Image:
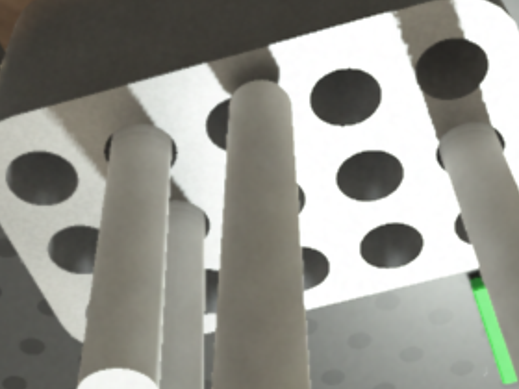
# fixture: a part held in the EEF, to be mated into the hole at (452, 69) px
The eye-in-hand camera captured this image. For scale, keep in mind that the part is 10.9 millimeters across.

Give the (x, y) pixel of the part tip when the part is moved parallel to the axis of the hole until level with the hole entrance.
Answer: (260, 94)
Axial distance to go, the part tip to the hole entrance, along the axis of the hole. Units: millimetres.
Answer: 3.0 mm
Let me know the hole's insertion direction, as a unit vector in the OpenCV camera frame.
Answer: [-0.05, -0.51, 0.86]
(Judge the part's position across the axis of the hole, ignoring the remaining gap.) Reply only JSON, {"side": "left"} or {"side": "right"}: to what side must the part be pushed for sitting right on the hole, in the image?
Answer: {"side": "right"}
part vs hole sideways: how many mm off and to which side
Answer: 33.5 mm, left
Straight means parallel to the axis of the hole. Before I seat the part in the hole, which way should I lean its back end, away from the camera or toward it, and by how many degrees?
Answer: Away from the camera, by 7 degrees.
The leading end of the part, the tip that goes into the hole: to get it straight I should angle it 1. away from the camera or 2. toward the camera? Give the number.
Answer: 2
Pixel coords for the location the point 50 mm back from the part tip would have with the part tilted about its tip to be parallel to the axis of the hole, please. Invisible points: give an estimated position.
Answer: (281, 346)
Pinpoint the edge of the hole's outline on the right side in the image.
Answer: (489, 60)
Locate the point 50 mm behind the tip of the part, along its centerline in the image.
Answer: (261, 314)
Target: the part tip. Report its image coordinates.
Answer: (261, 105)
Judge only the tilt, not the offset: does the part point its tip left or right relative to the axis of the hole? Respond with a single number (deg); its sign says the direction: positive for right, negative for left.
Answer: 1
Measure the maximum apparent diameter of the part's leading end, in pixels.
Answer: 57 px
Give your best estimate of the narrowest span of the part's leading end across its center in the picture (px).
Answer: 49 px
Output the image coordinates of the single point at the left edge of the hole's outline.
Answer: (415, 78)
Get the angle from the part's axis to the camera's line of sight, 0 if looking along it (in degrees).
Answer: 31°
